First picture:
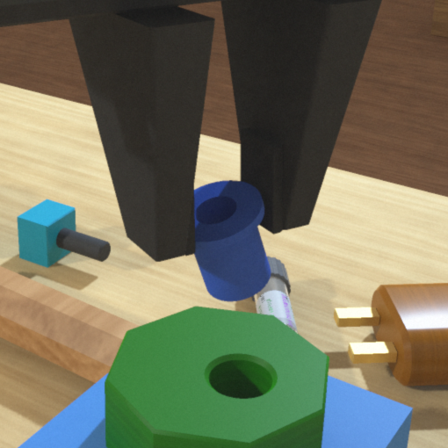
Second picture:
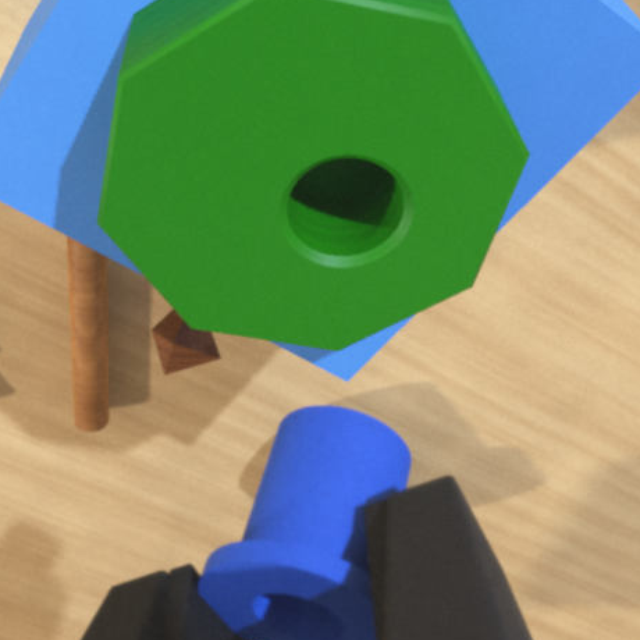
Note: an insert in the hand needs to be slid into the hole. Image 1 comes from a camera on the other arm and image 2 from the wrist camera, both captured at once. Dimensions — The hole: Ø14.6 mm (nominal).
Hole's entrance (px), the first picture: (240, 375)
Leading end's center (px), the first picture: (238, 277)
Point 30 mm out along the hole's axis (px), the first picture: (246, 260)
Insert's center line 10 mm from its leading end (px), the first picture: (226, 241)
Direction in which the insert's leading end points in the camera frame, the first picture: [0.27, 0.80, 0.54]
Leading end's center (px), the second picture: (343, 448)
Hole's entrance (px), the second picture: (346, 213)
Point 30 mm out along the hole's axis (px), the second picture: (373, 383)
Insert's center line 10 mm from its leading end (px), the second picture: (320, 535)
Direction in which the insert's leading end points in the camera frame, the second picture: [0.28, -0.68, 0.68]
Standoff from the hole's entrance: 30.8 mm
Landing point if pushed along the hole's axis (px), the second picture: (323, 267)
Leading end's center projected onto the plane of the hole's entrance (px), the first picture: (232, 398)
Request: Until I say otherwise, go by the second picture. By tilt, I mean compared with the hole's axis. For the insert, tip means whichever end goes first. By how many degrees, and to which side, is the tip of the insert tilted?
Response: 18° to the right
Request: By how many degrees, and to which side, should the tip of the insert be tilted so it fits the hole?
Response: 18° to the left
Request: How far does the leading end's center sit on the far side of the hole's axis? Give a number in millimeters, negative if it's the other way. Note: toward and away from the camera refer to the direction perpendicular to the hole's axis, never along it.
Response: 7.7
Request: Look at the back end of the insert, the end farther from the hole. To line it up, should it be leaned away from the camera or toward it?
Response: Toward it
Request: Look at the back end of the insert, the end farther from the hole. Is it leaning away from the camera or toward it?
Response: Away
